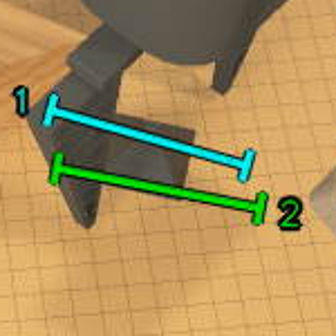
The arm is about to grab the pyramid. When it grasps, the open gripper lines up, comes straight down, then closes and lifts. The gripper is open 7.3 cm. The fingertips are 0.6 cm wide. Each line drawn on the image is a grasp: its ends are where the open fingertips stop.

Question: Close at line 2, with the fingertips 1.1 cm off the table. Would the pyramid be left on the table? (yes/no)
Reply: yes
